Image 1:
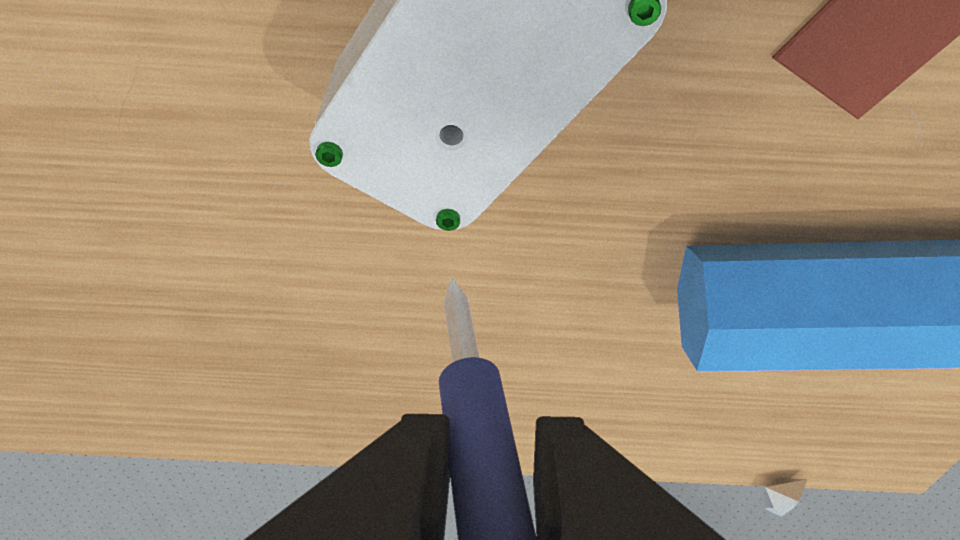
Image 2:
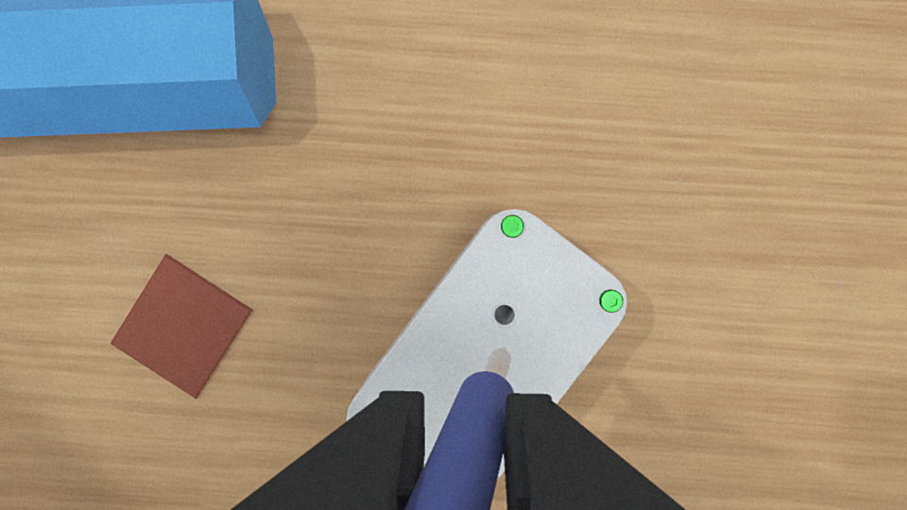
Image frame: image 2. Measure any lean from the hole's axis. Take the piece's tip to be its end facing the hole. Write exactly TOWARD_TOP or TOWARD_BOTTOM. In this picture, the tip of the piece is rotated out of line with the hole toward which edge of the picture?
TOWARD_TOP
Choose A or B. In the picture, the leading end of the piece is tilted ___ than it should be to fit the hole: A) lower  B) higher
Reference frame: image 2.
B
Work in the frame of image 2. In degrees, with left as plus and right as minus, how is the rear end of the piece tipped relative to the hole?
+9°
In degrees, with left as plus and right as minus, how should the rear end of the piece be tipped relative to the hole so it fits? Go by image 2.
-9°
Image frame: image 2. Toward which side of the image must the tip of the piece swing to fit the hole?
Left
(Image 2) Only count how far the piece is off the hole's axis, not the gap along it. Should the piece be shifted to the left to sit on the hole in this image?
No
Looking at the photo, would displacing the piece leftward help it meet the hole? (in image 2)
No
